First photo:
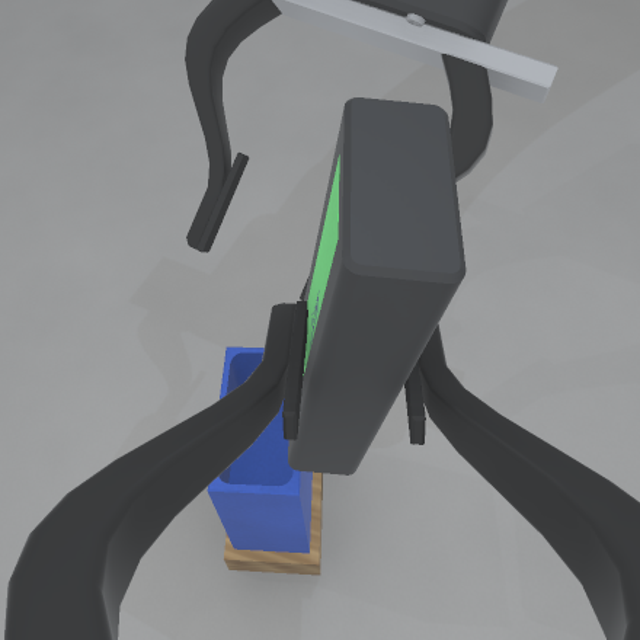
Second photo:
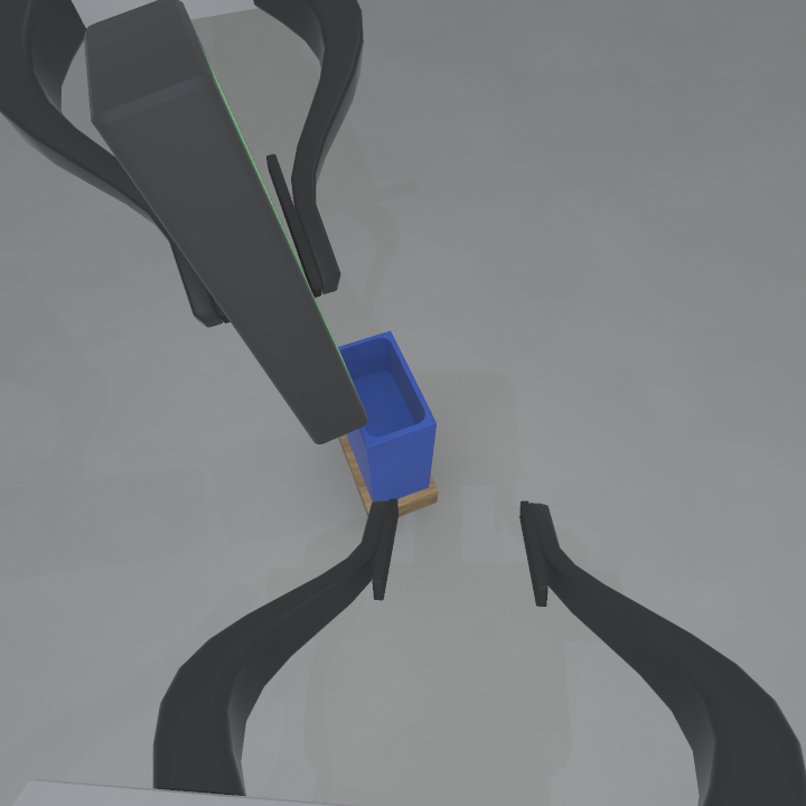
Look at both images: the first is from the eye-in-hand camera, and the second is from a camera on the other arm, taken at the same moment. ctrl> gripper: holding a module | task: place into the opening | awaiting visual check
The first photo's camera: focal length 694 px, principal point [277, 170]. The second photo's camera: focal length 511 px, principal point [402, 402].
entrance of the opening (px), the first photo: [259, 414]
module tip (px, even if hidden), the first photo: [323, 405]
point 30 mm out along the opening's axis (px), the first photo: [245, 354]
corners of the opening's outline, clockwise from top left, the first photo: [231, 352], [299, 353], [292, 486], [215, 483]
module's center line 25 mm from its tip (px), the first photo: [338, 362]
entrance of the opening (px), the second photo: [379, 384]
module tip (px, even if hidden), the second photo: [327, 393]
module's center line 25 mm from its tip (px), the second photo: [296, 336]
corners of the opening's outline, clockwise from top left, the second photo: [333, 351], [387, 335], [429, 419], [370, 440]
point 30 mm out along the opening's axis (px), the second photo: [374, 315]
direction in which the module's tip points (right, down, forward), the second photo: [0.17, 0.51, 0.84]
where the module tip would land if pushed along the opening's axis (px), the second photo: [329, 402]
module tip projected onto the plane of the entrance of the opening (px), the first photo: [324, 414]
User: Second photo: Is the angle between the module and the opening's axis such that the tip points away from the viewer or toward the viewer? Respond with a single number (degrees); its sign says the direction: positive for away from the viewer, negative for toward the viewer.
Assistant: -2
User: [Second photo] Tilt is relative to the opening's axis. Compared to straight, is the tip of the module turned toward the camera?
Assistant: Yes
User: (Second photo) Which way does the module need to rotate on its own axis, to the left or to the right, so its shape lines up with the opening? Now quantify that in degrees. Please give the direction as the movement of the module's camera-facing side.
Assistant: 0°
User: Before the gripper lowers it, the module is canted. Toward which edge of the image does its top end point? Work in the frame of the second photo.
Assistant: Left
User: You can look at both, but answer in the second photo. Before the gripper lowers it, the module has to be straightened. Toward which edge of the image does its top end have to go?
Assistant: Right
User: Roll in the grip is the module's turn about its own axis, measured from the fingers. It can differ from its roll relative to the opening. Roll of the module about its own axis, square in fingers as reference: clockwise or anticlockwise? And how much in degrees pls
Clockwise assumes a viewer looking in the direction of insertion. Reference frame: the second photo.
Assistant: 0°
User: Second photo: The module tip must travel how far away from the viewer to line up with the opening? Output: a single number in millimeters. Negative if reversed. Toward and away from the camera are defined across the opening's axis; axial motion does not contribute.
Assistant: +3.7
